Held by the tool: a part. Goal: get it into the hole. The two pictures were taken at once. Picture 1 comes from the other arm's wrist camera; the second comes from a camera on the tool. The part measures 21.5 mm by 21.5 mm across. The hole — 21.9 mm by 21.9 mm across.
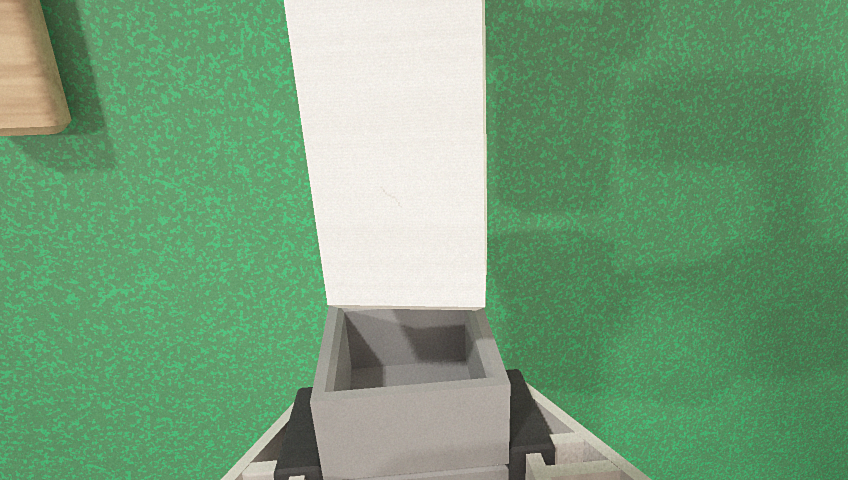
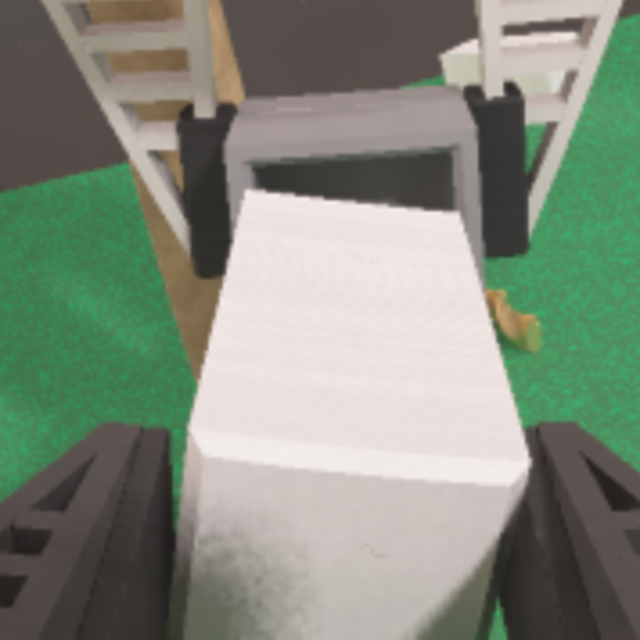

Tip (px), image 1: (416, 277)
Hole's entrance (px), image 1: (407, 336)
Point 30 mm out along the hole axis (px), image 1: (393, 153)
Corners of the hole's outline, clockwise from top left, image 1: (343, 307), (464, 297), (486, 373), (332, 386)
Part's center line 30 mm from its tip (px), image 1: (402, 75)
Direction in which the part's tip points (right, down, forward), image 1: [0.05, 0.93, 0.38]
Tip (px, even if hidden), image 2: (339, 294)
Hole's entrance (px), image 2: (358, 254)
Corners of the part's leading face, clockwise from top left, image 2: (257, 198), (444, 219), (417, 382), (237, 362)
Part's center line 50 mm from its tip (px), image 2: (338, 574)
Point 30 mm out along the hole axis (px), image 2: (361, 369)
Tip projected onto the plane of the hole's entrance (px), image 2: (339, 260)
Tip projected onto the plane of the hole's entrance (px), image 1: (419, 333)
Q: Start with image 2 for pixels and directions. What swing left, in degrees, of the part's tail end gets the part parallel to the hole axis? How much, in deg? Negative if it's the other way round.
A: 0
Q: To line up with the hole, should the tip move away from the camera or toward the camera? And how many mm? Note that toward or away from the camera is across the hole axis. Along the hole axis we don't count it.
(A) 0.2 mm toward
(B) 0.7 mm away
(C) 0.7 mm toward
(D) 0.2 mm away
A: C
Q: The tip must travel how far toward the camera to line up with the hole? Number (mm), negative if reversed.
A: 0.7
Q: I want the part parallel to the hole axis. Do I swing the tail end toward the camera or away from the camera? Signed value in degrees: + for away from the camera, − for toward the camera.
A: -1
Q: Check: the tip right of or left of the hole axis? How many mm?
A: Left, 2.1 mm
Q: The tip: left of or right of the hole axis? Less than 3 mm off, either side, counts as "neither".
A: neither
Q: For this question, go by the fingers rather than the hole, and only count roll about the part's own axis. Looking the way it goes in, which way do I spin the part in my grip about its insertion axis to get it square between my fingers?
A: Counterclockwise
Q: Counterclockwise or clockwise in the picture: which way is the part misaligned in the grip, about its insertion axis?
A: clockwise
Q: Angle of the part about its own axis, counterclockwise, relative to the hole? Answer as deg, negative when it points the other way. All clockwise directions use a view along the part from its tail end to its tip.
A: -11
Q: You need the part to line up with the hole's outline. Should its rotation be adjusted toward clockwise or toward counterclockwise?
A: It should be adjusted toward counterclockwise.
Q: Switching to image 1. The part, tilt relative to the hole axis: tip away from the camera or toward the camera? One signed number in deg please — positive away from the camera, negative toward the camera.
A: -1
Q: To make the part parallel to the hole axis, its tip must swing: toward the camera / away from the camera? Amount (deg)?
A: Away, 1°
